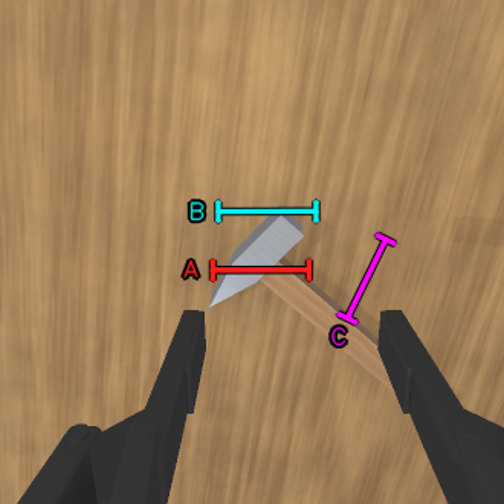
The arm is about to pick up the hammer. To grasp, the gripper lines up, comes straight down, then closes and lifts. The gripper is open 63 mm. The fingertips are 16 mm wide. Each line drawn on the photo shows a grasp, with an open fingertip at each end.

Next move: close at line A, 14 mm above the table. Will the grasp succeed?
Yes
